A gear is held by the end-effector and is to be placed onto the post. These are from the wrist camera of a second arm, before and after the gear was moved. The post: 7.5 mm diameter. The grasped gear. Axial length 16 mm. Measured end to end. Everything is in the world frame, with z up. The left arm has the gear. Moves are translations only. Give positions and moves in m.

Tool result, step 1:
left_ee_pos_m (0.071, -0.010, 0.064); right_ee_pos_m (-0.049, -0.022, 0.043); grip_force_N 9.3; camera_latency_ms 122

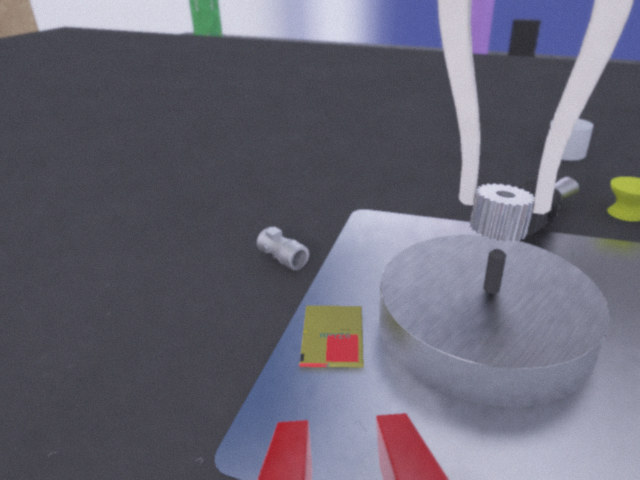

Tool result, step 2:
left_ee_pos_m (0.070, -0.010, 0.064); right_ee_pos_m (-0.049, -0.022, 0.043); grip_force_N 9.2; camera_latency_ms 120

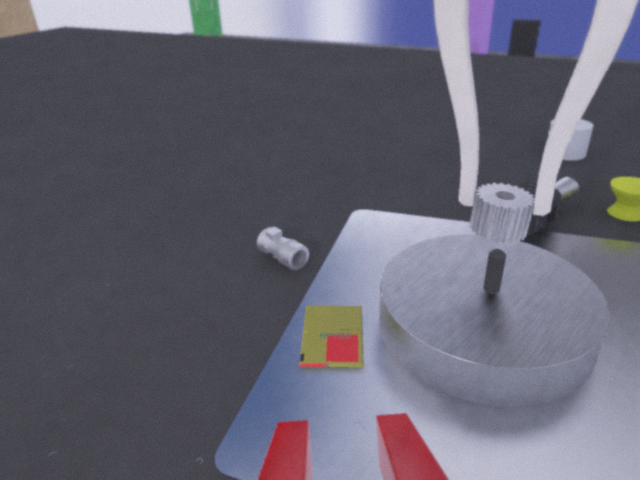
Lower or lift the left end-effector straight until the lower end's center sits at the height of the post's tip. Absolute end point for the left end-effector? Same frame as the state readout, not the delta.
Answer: (0.070, -0.010, 0.054)
